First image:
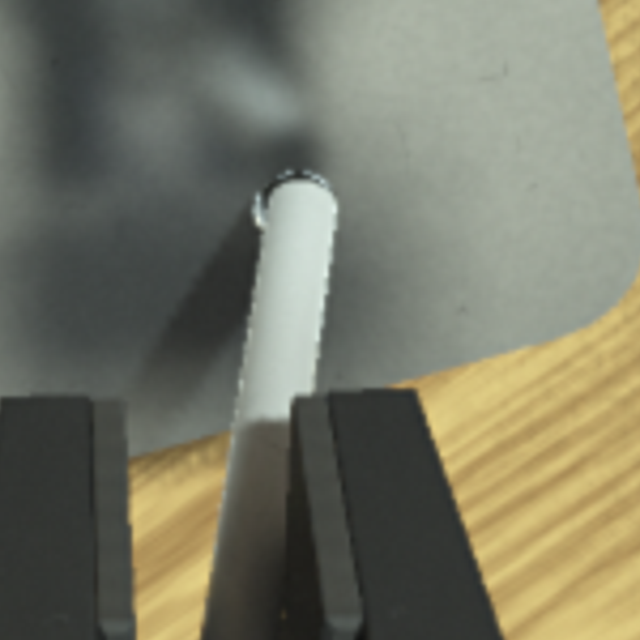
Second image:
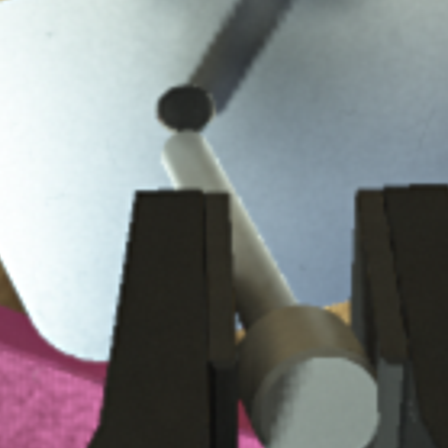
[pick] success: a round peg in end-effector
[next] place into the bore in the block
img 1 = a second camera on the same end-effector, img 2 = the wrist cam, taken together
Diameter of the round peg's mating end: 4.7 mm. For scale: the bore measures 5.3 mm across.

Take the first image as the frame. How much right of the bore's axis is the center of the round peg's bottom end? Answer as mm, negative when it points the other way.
0.5

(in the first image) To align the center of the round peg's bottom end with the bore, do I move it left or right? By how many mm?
Left, 0.5 mm

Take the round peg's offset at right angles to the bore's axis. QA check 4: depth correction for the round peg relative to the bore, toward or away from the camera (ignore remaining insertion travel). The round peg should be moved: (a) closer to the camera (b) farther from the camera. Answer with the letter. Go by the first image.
b

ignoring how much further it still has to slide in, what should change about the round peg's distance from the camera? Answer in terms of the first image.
make it farther

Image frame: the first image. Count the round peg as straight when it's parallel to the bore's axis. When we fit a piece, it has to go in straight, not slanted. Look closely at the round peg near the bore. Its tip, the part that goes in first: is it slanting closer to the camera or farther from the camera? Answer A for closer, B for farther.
A

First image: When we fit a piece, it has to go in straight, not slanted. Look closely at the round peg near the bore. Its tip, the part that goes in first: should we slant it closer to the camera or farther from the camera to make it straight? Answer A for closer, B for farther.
B

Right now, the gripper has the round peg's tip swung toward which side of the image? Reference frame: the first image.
Right

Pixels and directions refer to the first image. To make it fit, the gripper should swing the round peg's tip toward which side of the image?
Left

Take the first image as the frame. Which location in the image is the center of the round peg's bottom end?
(302, 206)

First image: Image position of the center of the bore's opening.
(295, 208)

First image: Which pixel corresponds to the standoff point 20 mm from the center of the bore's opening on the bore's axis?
(321, 360)

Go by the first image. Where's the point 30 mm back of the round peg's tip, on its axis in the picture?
(254, 537)

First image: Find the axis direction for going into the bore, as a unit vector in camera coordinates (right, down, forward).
[0.00, -0.60, 0.80]

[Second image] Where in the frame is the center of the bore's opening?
(185, 110)

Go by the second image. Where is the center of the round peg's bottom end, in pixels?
(185, 154)

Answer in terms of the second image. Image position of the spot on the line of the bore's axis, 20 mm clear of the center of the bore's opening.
(187, 233)

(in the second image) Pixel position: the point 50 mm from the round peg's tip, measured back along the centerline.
(310, 392)

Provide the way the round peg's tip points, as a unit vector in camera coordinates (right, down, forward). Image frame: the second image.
[-0.17, -0.41, 0.90]

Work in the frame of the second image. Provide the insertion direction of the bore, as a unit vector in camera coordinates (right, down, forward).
[0.00, -0.62, 0.79]

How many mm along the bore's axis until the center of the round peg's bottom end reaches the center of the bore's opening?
4.0 mm

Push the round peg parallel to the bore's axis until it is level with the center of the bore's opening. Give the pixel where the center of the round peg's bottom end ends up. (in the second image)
(185, 131)

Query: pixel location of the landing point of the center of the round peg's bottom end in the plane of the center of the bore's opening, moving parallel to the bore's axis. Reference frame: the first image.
(297, 178)
